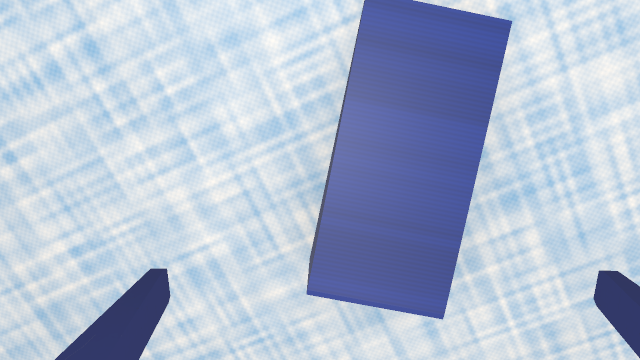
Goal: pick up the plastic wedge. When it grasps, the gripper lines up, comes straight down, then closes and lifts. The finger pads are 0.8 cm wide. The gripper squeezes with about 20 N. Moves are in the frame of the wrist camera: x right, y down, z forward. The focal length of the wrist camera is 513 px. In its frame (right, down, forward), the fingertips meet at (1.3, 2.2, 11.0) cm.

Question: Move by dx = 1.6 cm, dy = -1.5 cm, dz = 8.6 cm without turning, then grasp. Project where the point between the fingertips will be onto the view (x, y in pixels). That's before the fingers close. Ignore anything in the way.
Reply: (396, 198)

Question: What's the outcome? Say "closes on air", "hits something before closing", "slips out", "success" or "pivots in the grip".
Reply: success
